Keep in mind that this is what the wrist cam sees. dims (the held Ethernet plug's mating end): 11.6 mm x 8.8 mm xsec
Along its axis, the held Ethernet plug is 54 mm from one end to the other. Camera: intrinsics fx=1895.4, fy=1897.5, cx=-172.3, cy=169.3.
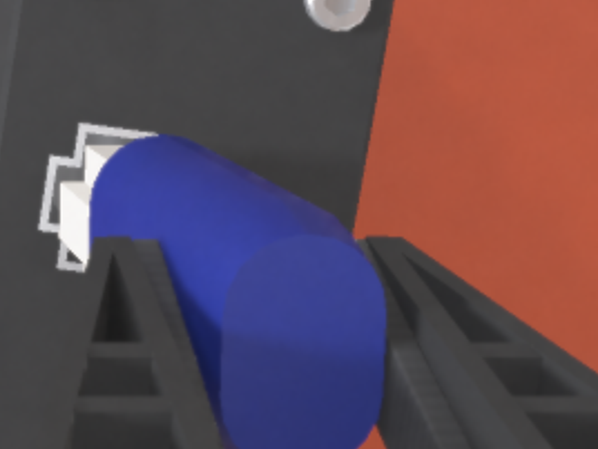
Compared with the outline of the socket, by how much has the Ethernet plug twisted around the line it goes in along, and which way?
Anticlockwise, 8°.

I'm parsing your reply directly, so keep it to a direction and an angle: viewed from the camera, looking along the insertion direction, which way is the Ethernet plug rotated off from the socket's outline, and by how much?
counterclockwise 8°

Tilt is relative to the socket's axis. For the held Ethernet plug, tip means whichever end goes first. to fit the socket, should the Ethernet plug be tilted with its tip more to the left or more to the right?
right

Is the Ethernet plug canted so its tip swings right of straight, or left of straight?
Left

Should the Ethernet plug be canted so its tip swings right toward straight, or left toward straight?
Right
